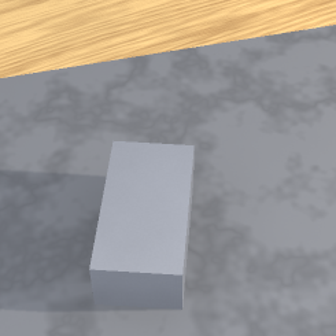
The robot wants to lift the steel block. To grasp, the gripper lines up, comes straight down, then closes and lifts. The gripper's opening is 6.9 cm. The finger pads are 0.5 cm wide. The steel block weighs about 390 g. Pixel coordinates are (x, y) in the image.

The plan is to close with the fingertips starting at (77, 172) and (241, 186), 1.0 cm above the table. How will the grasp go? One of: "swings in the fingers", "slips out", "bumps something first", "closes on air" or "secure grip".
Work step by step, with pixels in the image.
Way in: clear.
The fingers overlap it by 1.4 cm from their tips.
Width at the pads: 3.3 cm
Once gripped, the pads press on it head-on.
Weight: about 390 g
Center of mass: (146, 221), 2.4 cm horizontally from the middle of where it's gripped
The pads can hold that.
Answer: secure grip
